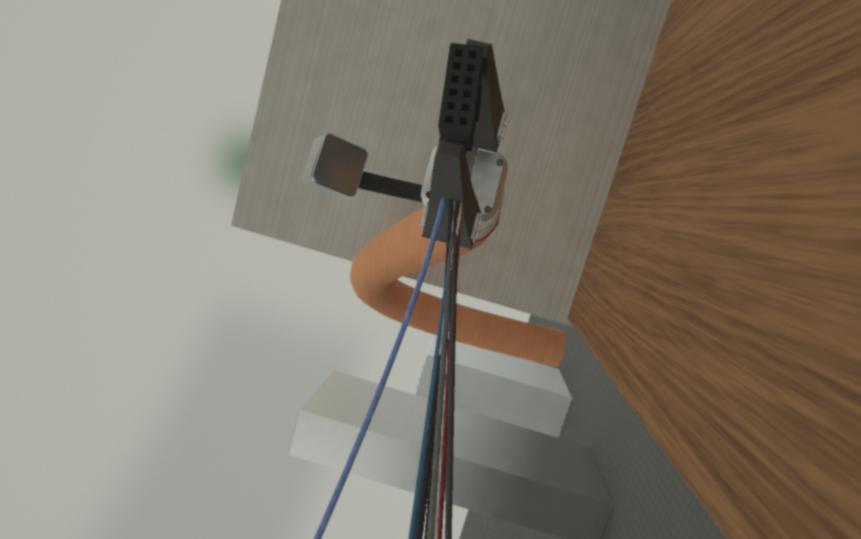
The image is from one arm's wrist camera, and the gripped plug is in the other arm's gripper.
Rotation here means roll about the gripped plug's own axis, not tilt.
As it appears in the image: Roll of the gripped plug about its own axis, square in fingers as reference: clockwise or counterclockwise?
counterclockwise

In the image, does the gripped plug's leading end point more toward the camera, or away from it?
toward
